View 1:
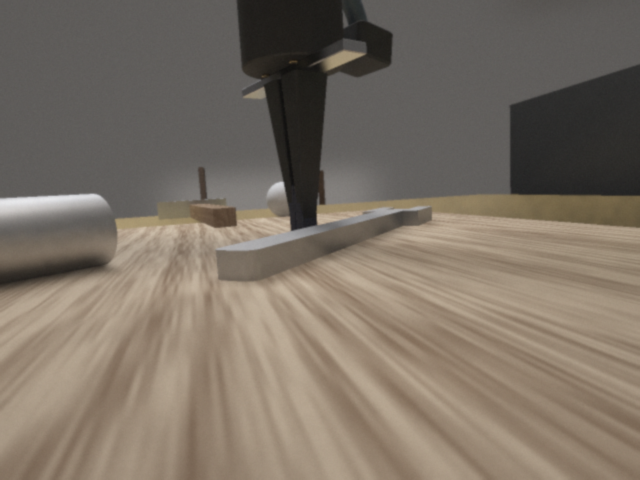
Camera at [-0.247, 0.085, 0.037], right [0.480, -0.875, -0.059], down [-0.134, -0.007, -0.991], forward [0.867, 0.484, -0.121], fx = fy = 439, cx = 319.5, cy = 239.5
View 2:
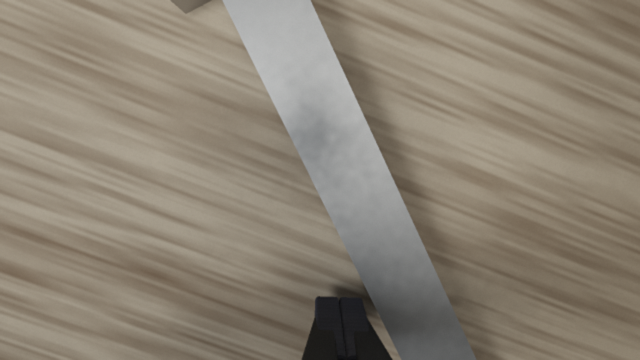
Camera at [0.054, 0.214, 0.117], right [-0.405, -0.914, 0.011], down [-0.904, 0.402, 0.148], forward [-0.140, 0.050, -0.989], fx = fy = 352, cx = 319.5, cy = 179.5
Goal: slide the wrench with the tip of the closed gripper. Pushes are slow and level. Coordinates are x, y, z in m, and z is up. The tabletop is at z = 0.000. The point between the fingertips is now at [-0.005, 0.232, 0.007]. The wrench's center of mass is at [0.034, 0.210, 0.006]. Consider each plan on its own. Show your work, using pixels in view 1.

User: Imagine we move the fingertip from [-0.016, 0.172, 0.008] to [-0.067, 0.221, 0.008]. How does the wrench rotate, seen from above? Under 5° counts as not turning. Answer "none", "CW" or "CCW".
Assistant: Center of mass: [359, 227]
Path: [385, 234] to [261, 247]
Looking along the push, its line passes 0.062 m left of the center of mass.
Pushing on the left turns it clockwise.
Answer: CW

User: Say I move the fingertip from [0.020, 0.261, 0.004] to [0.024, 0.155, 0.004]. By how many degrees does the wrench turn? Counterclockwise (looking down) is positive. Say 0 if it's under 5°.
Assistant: Center of mass: [359, 227]
Path: [287, 232] to [434, 232]
Looking along the push, its line passes 0.012 m right of the center of mass.
Pushing on the right turns it counterclockwise.
Answer: 32

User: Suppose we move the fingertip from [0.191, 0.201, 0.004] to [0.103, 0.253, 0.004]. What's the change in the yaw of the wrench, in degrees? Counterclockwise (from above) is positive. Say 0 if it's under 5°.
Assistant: Center of mass: [359, 227]
Path: [430, 212] to [346, 222]
Looking along the push, its line passes 0.073 m right of the center of mass.
Pushing on the right turns it counterclockwise.
Answer: 15
